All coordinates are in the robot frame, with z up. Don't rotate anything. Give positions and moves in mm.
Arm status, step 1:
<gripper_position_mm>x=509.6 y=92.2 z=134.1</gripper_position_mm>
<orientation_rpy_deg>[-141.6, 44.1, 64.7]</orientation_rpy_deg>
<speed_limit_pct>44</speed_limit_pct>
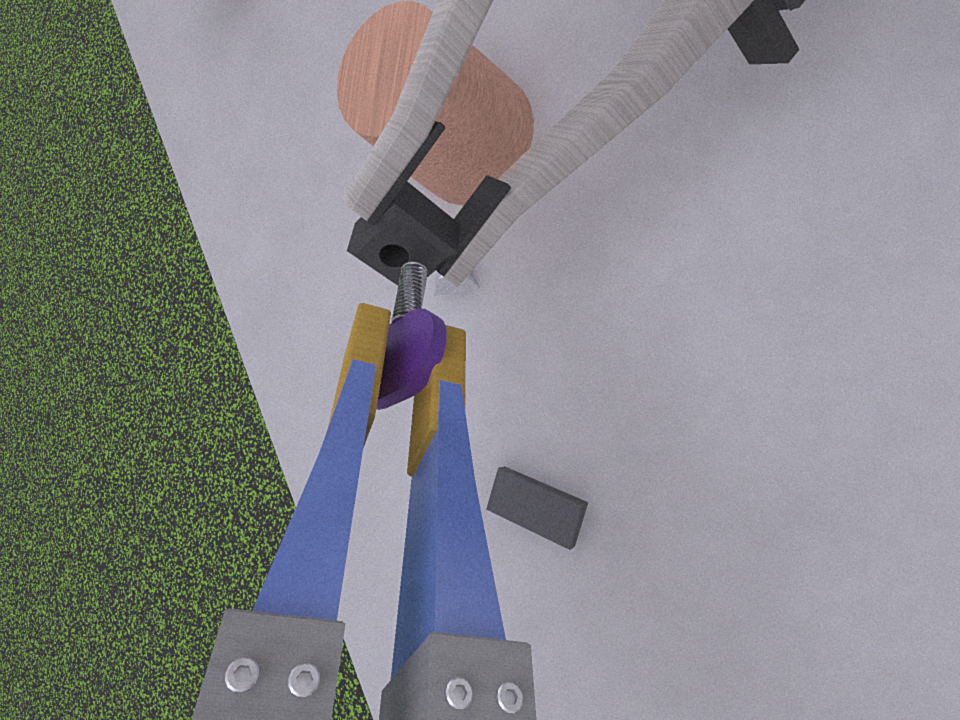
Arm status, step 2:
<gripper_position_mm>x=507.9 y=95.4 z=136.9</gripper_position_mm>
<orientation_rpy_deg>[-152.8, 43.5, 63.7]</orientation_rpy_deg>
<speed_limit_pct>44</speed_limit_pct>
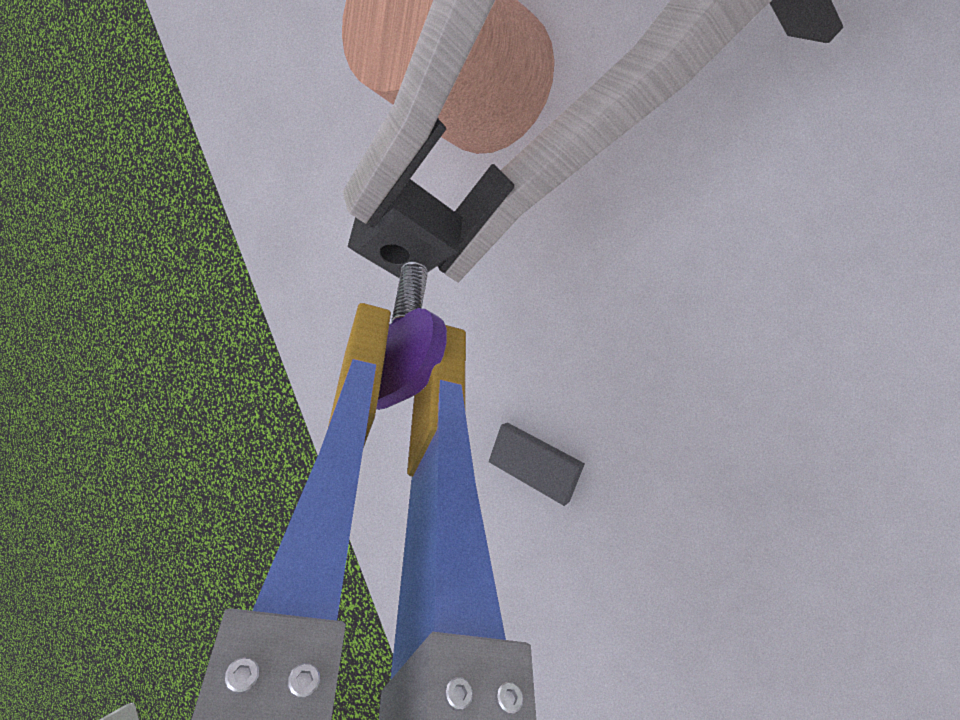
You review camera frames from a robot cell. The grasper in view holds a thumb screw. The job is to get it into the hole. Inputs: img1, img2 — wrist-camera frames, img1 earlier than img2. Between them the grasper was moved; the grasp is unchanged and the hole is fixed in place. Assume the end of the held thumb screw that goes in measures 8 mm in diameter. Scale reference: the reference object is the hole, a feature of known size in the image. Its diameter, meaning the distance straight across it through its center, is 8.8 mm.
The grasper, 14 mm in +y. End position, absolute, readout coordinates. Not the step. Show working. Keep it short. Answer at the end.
Now at x=507.9 y=95.4 z=136.9
Move by x=0.0 y=14.0 z=0.0
x: 507.9 + 0.0 = 507.9
y: 95.4 + 14.0 = 109.4
z: 136.9 + 0.0 = 136.9
Final answer: x=507.9 y=109.4 z=136.9
